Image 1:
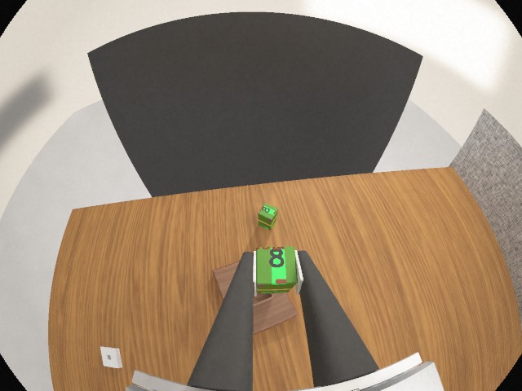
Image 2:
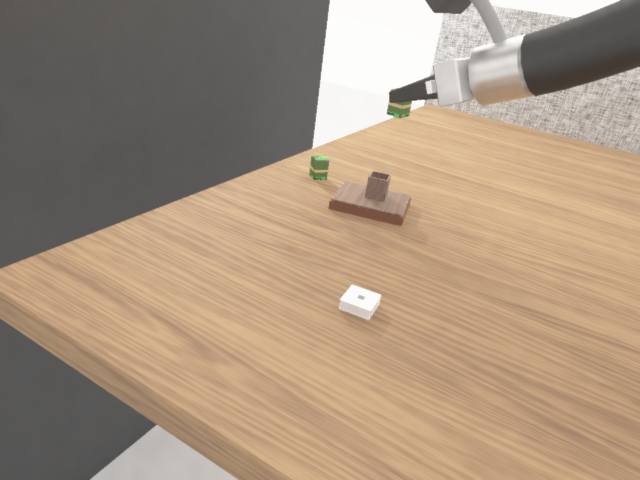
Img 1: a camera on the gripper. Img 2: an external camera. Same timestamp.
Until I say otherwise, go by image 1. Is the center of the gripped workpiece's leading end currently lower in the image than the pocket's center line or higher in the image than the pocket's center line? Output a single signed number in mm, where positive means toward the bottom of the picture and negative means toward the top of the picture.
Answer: 3.5
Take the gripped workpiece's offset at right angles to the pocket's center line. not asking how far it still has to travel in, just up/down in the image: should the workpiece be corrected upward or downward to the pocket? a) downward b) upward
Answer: b
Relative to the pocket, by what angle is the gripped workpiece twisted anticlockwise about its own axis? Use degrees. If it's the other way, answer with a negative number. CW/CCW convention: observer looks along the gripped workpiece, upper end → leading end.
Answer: -23
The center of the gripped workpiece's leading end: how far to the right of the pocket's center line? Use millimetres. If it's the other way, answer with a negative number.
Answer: 8.8
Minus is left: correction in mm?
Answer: -8.8 mm
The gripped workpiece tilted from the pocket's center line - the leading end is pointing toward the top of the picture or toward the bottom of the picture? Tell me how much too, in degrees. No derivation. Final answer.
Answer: 0°
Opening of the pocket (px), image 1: (258, 291)
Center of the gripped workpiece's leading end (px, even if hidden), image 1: (272, 278)
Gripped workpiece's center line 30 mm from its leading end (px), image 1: (276, 264)
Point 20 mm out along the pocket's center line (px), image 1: (258, 288)
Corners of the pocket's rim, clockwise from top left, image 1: (244, 286), (263, 278), (272, 296), (252, 304)
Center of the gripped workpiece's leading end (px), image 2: (397, 115)
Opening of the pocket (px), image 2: (379, 175)
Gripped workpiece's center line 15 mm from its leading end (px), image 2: (400, 103)
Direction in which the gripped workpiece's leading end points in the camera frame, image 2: [-0.12, 0.87, 0.47]
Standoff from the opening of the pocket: 76.3 mm
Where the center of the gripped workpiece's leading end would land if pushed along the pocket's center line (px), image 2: (386, 175)
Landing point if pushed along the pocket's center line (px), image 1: (267, 294)
